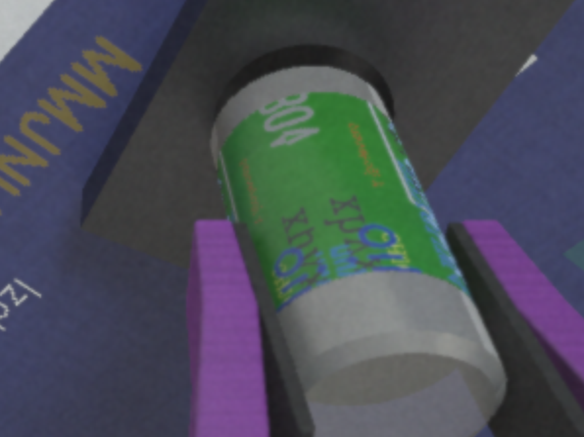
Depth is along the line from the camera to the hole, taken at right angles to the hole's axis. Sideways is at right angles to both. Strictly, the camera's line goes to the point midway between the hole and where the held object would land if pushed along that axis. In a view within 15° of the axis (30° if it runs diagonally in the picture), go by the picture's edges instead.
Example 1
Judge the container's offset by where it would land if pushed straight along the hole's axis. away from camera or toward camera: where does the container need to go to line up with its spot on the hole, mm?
away from camera, 0.7 mm
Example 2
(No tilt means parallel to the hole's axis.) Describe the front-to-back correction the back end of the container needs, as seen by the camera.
Leaning toward the camera
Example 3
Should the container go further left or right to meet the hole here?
right
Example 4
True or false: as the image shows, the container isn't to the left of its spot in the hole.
False
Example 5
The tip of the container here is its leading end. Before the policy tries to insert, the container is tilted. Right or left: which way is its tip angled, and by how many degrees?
Left, 3 degrees
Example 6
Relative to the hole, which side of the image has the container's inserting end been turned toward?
Left
